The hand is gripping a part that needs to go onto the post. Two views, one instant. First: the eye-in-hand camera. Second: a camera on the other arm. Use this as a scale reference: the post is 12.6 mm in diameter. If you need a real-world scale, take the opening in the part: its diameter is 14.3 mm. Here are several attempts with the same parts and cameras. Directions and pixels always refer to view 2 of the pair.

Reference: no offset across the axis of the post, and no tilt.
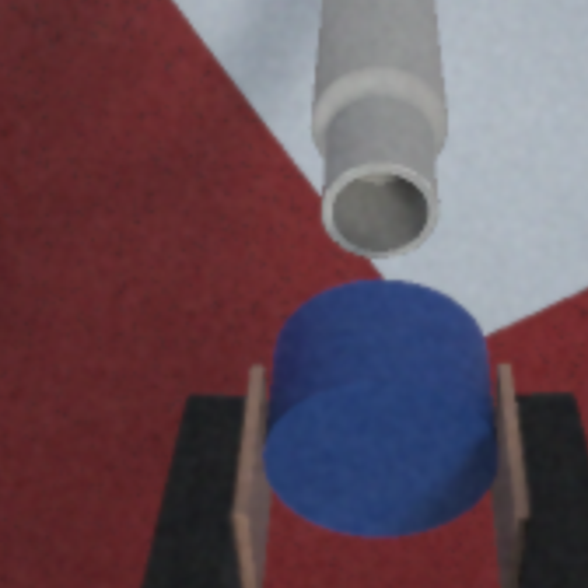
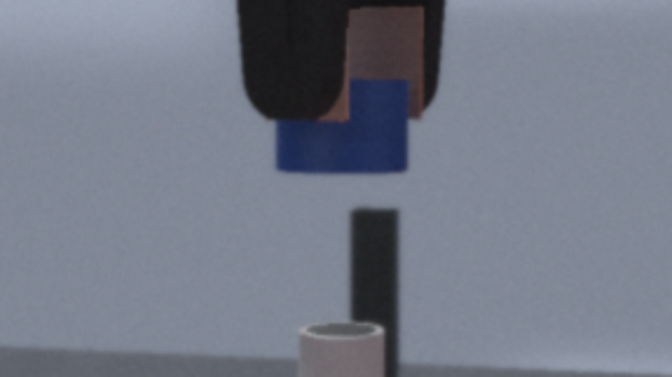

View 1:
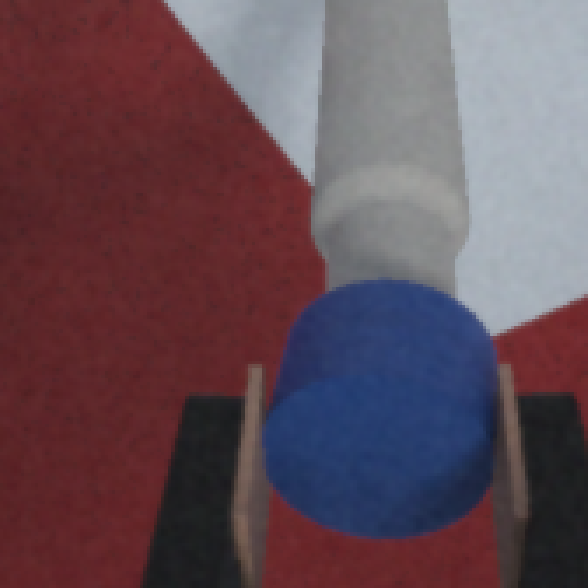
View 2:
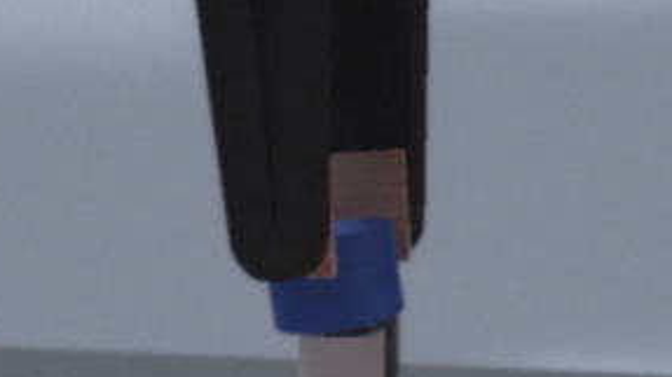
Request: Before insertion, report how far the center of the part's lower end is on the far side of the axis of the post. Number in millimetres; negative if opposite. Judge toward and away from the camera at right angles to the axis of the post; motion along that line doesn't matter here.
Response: 0.0
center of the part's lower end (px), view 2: [340, 318]
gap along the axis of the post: 1.7 mm

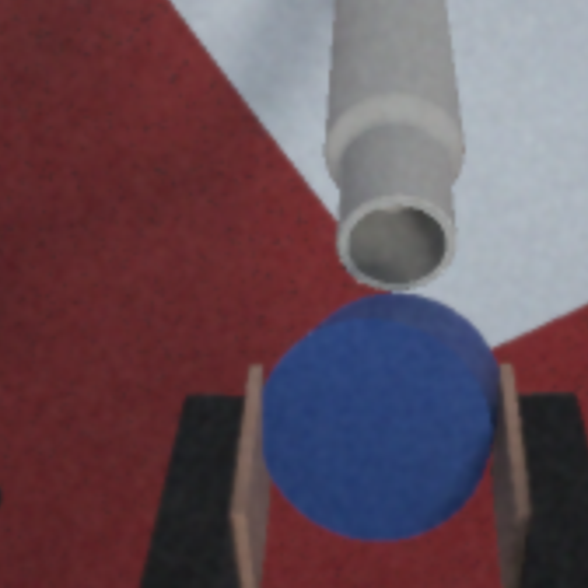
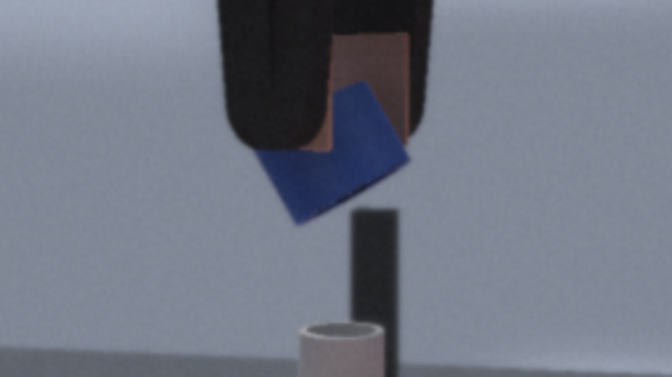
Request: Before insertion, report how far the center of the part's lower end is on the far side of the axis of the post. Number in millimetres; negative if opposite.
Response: -1.4
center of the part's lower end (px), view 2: [354, 193]
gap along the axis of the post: 20.0 mm

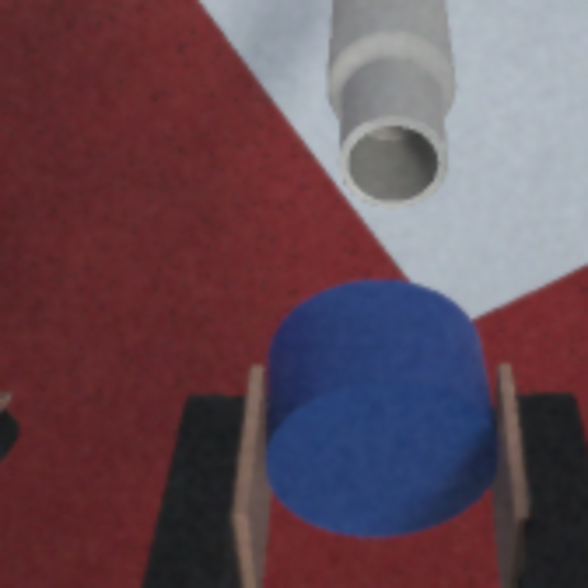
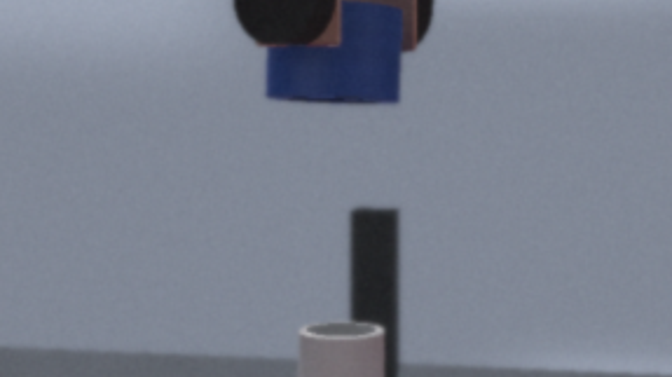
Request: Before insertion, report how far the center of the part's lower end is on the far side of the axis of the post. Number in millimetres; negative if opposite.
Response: -1.5
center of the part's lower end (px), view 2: [332, 100]
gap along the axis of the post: 33.3 mm

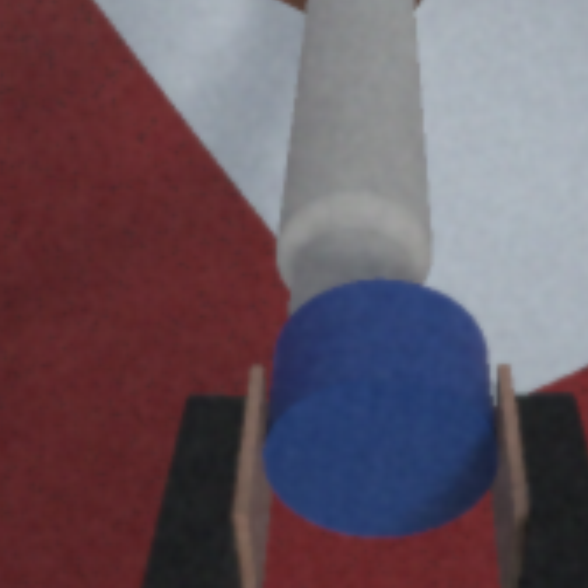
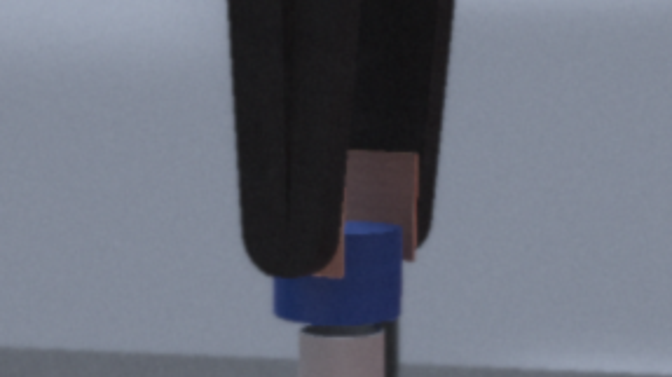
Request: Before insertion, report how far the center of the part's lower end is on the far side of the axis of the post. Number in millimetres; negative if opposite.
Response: +3.7
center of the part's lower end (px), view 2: [337, 314]
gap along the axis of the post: 1.6 mm
